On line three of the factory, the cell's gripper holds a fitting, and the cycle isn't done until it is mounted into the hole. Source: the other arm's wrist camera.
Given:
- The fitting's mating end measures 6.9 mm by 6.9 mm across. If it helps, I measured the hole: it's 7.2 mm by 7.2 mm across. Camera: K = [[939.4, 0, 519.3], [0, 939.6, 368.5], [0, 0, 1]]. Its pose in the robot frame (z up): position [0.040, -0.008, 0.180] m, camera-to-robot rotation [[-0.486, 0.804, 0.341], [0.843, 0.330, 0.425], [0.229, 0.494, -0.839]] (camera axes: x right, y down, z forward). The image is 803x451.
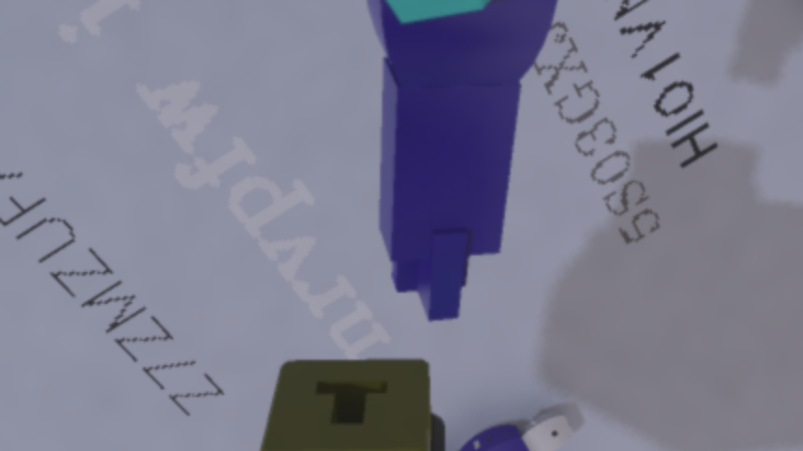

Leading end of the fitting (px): (434, 298)
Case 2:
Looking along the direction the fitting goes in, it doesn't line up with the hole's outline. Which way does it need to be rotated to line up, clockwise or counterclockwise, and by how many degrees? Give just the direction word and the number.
clockwise 14
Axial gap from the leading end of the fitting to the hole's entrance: 11.7 mm
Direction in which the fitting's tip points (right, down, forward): [-0.12, 0.75, 0.65]
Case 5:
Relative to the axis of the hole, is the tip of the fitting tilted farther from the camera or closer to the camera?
Farther
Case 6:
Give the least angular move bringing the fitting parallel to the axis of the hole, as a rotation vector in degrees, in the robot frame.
[4, -6, 4]
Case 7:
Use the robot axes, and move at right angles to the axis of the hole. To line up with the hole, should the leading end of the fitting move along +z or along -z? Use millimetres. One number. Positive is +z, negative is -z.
-1.1
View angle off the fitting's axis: 53 deg
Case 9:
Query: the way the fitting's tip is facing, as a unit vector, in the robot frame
[0.88, 0.42, -0.20]
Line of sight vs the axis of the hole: 53 deg
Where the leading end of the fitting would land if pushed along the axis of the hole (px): (437, 398)
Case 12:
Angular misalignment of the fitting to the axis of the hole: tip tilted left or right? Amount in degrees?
Left, 4 deg
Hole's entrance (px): (349, 401)
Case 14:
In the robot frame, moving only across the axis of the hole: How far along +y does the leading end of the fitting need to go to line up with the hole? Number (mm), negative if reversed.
-7.6
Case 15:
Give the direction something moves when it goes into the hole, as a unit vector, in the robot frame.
[0.87, 0.49, -0.09]
